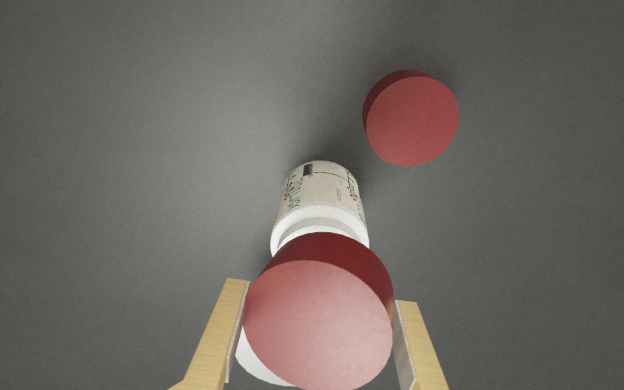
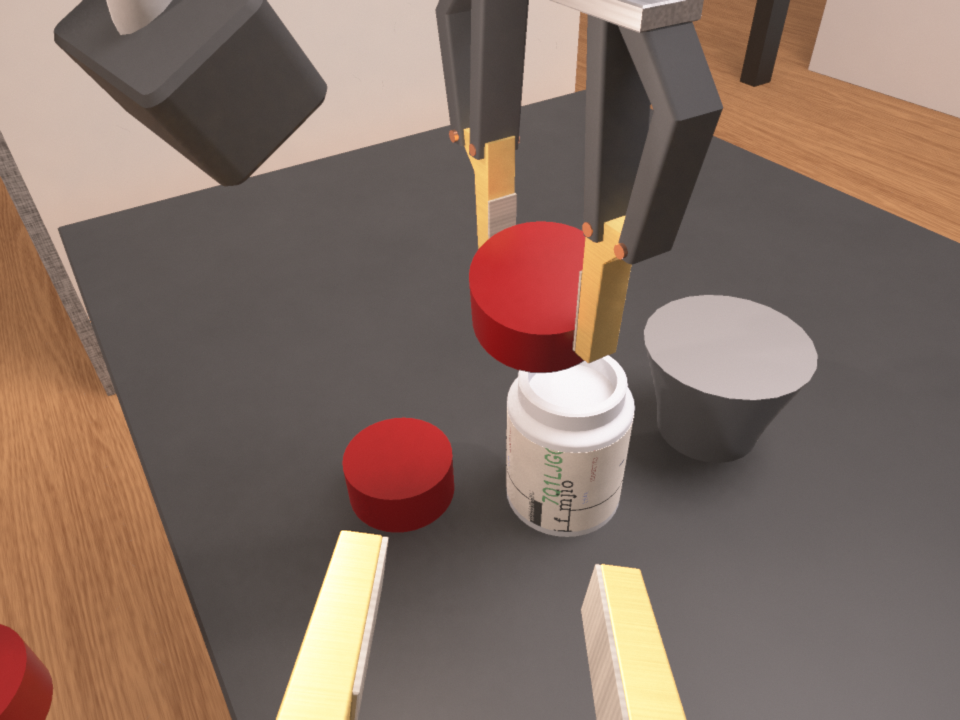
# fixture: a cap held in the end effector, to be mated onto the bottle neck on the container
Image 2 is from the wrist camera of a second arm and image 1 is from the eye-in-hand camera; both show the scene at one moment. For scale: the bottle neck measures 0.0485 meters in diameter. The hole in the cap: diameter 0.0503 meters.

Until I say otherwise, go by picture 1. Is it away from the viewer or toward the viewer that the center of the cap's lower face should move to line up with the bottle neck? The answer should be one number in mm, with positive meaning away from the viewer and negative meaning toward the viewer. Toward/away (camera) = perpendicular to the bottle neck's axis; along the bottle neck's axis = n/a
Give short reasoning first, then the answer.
Picture 1: leading end at (327, 291), bottle neck at (319, 263)
Picture 2: leading end at (539, 316), bottle neck at (572, 377)
Let g be the gap along the axis, d the offset away from picture 1's camera, and s the offset to the right in picture 1
s ≈ 3.9 mm
In picture 1 it looks 11.4 mm out along the axis: 0.63 g + 0.77 d - 0.01 s = 11.4
In picture 2 it looks -14.9 mm across the axis (right is positive): 0.65 d - 0.76 s = -14.9
Solving: g = 40.6 mm, d = -18.4 mm
Answer: 18.4
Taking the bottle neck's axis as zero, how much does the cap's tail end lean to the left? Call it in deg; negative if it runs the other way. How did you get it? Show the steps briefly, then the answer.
Leading end at (327, 291)
20 mm back along its center line: (317, 320)
If it were straight, that would be at (328, 330)
The difference has a component of 11.1 px to the left
At about 2.71 px/mm, that's 11.1 / 2.71 = 4.1 mm
Its tail end leans asin(4.1 / 20) = 12° that way, so its leading end points to the right
Answer: 12
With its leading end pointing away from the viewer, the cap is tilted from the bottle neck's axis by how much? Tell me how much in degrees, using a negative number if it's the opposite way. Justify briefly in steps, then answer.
Leading end at (327, 291)
20 mm back along its center line: (317, 320)
If it were straight, that would be at (328, 330)
The difference has a component of 7.5 px toward the viewer
At about 1.91 px/mm, that's 7.5 / 1.91 = 3.9 mm
Its tail end leans asin(3.9 / 20) = 11° that way, so its leading end points away from the viewer
Answer: 11
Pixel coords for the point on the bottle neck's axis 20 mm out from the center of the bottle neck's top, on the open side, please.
(319, 289)
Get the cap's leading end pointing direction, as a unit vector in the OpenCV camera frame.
[0.22, -0.28, 0.93]
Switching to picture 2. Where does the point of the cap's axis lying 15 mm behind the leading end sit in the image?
(541, 292)
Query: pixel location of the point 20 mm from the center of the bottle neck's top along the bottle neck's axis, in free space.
(575, 342)
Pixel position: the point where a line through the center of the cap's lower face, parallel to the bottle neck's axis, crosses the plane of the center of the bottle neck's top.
(536, 391)
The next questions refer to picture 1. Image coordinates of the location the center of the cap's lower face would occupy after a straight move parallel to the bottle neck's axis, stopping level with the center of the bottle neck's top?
(326, 236)
